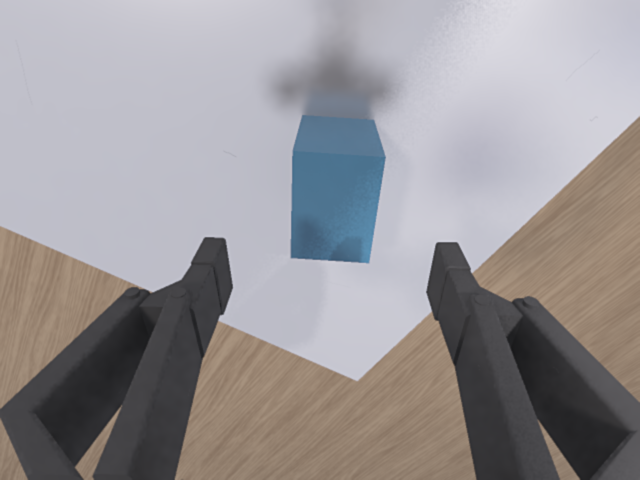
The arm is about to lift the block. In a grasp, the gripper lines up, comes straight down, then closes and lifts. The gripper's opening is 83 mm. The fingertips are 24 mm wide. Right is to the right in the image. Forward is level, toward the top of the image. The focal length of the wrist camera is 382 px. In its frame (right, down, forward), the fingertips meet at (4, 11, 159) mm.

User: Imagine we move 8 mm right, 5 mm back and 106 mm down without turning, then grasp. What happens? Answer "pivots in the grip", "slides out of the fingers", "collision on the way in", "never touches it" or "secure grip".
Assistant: secure grip

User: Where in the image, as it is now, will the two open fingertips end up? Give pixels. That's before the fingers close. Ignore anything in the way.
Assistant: (279, 174) and (406, 176)
